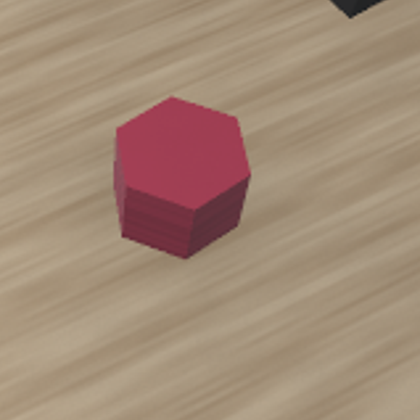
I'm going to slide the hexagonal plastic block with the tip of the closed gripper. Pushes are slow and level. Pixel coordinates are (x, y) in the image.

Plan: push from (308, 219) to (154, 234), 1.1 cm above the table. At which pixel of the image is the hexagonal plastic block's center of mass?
(178, 178)

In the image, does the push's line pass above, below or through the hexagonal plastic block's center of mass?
Below it

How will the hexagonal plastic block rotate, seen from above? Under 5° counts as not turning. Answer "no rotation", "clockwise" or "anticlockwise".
clockwise
